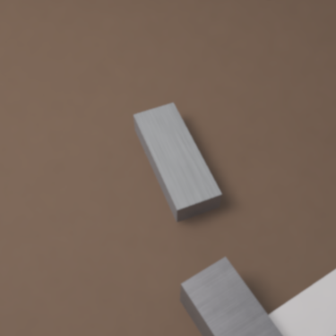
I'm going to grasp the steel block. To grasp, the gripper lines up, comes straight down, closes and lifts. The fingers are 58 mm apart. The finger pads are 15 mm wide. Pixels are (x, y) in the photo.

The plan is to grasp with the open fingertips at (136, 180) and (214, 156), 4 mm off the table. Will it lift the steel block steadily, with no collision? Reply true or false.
true
